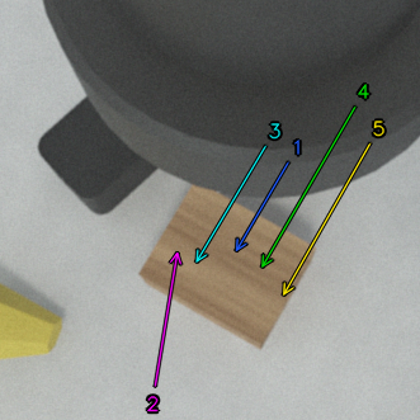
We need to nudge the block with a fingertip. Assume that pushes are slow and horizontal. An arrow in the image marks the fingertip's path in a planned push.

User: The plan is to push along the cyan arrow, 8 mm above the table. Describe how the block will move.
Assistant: It slides, and turns counterclockwise by about 50° (seen from above).
